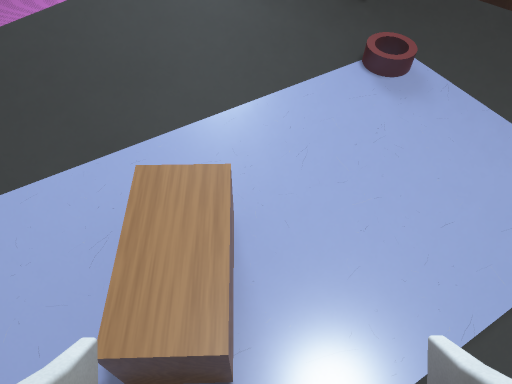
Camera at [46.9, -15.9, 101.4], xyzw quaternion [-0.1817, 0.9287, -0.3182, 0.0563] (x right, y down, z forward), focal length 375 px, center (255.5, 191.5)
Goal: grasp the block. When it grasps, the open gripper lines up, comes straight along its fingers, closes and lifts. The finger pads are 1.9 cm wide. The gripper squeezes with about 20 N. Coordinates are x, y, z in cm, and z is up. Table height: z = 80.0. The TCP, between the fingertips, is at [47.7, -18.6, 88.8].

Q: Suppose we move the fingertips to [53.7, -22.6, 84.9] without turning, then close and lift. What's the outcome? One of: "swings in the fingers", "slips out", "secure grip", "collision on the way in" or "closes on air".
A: secure grip

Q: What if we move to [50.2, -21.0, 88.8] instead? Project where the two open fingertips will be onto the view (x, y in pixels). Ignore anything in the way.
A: [78, 274] and [362, 273]
